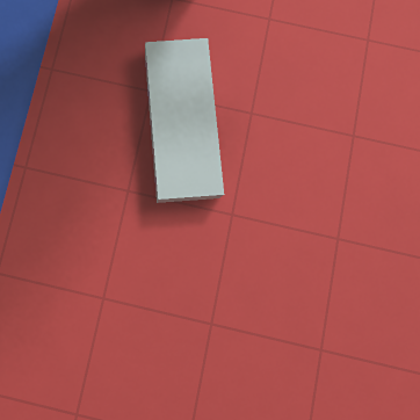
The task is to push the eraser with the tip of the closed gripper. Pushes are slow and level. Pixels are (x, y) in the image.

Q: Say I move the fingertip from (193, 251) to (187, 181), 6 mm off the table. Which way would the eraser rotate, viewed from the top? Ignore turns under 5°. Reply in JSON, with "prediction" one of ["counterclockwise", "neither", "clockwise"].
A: {"prediction": "neither"}
